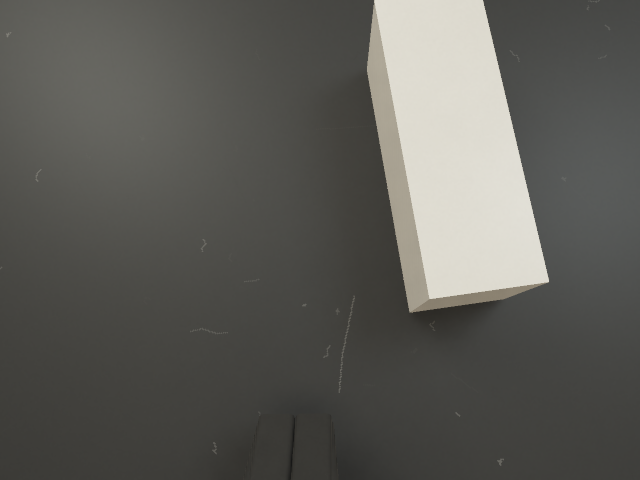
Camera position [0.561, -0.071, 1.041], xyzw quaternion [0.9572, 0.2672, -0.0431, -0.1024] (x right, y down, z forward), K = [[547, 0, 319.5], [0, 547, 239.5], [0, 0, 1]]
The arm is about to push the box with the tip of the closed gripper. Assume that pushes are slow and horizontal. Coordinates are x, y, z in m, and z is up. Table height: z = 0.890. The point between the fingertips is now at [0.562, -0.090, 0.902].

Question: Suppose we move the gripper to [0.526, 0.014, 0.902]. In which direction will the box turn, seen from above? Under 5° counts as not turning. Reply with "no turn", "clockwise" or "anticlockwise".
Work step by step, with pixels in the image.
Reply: The push goes from [296, 432] to [382, 34].
In the image, it goes mostly up.
The center of mass is at [442, 157]. Projected to the push's height, it's at [439, 163].
The push's line passes left of the center of mass.
Pushing up, left of the center of mass, turns it clockwise.
Answer: clockwise

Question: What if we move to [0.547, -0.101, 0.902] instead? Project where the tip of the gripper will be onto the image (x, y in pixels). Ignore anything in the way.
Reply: [220, 439]

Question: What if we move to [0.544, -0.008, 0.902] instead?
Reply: [400, 125]
